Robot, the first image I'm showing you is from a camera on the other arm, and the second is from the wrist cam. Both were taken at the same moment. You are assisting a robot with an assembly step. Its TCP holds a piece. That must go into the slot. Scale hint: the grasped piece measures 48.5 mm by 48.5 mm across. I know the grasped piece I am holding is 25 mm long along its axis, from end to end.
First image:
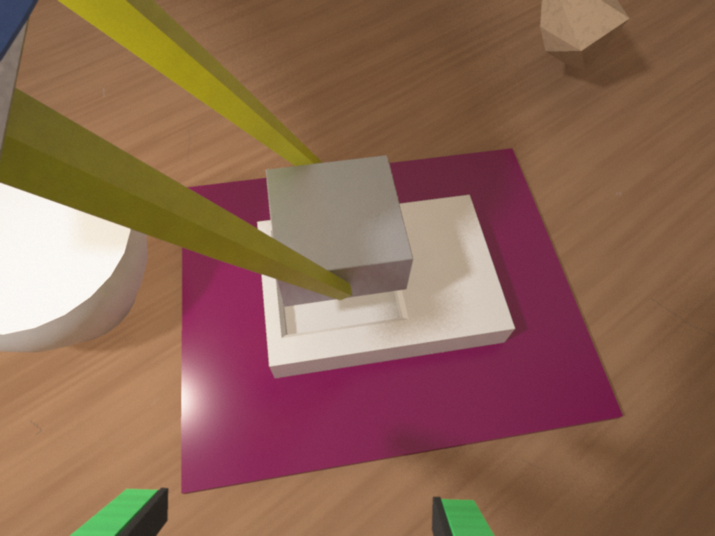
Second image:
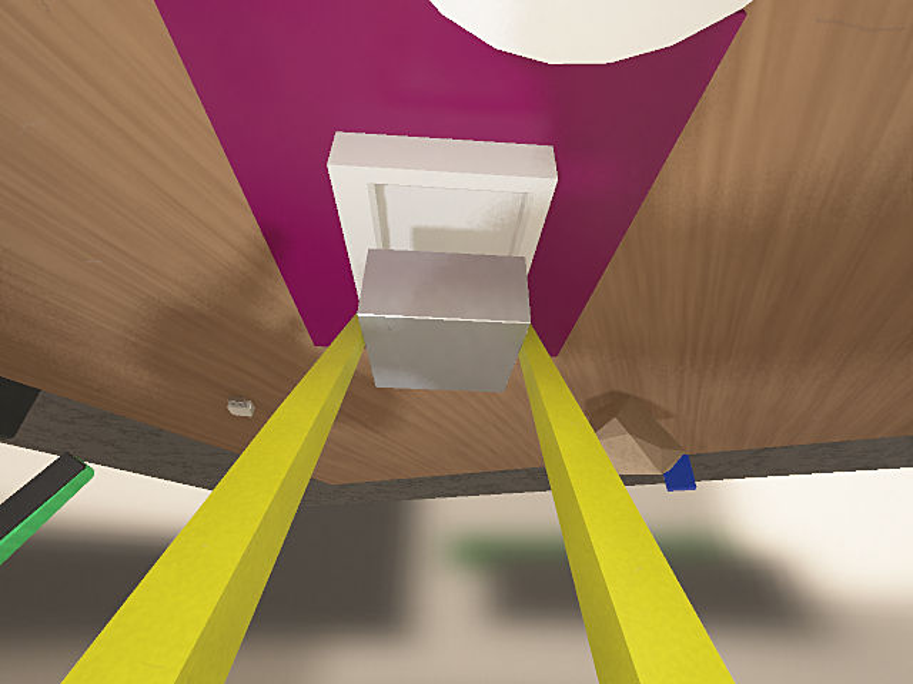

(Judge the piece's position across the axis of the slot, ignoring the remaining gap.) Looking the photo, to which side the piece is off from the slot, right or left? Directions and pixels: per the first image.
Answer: Right
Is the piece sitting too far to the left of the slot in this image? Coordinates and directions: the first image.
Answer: No
